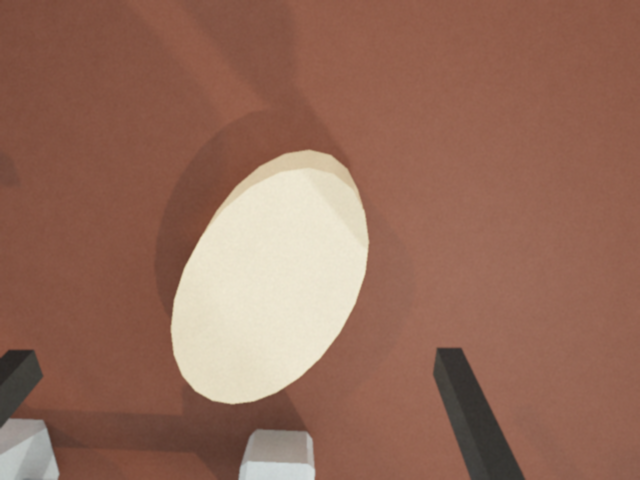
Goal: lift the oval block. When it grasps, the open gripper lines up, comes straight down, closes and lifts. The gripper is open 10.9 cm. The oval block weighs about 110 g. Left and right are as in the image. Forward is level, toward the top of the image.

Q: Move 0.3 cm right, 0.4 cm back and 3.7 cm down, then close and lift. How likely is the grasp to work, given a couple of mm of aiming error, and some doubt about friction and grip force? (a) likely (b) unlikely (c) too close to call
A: c
